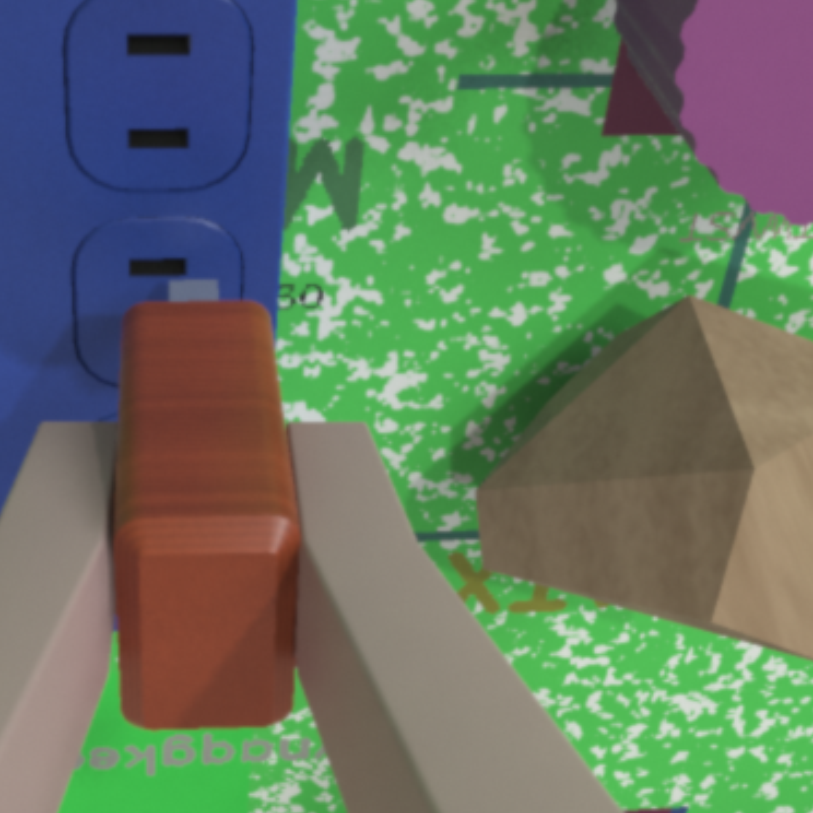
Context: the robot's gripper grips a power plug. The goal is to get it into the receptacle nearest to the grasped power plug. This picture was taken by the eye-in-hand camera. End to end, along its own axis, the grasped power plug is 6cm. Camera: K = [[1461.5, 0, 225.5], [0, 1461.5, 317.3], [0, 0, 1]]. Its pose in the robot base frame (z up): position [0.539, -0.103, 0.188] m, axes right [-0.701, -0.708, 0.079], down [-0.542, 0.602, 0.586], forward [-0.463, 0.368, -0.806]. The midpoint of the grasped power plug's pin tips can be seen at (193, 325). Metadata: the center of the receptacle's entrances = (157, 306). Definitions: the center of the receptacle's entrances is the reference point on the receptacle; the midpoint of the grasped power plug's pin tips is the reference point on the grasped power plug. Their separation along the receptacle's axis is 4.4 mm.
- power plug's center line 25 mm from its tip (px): (198, 434)
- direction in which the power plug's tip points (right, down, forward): [-0.04, -0.51, 0.86]
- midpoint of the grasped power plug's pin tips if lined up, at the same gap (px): (159, 325)
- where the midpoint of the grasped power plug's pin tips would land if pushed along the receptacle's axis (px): (191, 306)
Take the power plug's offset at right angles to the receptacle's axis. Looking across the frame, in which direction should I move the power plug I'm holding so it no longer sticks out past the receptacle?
To the left.
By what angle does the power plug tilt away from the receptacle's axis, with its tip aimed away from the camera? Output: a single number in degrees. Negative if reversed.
+5
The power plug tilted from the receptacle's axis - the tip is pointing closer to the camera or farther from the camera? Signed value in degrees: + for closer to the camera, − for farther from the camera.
-5
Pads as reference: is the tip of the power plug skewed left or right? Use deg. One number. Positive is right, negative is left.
-2
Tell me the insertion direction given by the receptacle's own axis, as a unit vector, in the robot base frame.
[0.00, 0.00, -1.00]
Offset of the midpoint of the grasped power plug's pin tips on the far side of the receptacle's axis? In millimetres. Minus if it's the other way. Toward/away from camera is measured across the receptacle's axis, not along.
+0.4
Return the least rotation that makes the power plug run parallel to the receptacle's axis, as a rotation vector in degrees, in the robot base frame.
[-2, -5, 0]
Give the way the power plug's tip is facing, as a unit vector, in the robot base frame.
[-0.09, 0.04, -1.00]
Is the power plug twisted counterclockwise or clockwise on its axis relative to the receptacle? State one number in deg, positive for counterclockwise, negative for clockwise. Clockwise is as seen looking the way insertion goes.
+1
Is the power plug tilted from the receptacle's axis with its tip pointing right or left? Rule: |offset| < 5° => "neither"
neither
